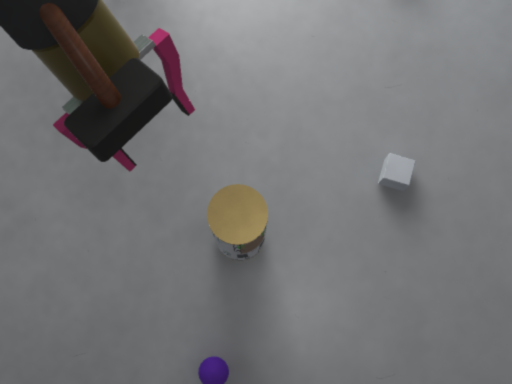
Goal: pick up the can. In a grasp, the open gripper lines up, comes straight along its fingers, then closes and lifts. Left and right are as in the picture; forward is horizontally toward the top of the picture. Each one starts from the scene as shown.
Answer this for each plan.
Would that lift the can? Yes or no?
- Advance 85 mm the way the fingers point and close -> No
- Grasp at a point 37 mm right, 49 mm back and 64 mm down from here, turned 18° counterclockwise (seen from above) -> No
